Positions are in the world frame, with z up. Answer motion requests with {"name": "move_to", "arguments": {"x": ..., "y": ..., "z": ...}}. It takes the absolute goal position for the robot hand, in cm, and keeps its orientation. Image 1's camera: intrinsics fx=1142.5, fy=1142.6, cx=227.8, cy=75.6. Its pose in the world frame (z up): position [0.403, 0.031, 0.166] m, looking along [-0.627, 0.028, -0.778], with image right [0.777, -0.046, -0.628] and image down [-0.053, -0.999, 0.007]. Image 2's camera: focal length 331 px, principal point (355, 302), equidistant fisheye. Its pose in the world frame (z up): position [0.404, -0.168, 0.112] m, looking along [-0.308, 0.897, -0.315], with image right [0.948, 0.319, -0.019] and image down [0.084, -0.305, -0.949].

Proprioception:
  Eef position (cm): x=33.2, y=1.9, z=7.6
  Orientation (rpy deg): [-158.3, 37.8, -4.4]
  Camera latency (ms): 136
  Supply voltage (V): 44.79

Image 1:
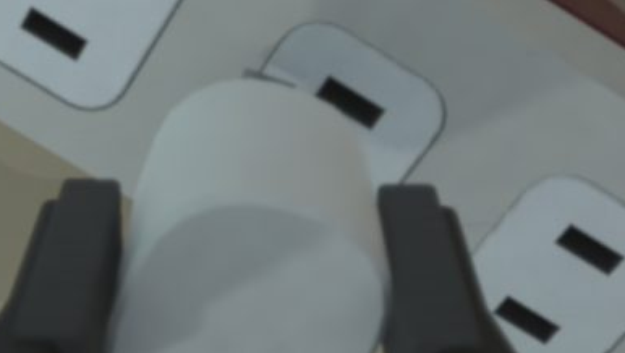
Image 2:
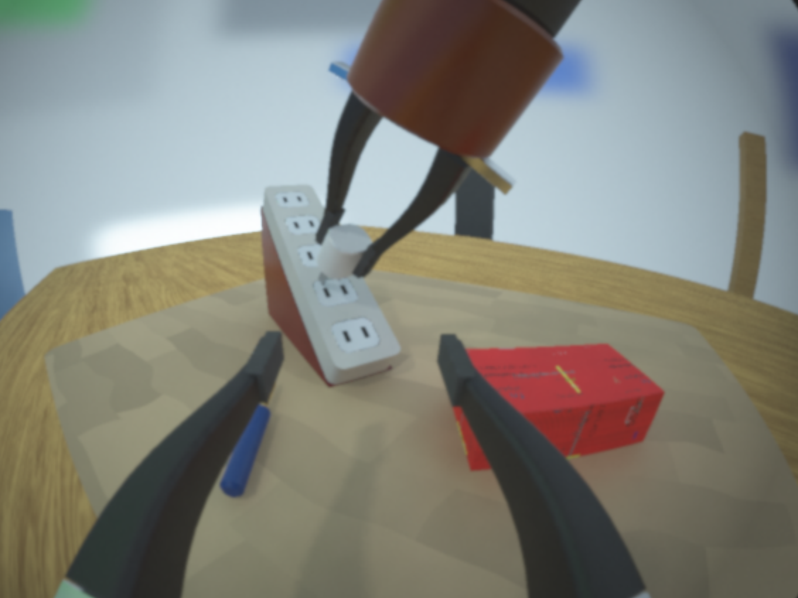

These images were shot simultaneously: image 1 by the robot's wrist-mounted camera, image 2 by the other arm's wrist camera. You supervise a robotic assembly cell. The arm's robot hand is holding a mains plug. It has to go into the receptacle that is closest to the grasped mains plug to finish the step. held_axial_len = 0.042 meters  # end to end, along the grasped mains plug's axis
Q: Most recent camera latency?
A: 136 ms
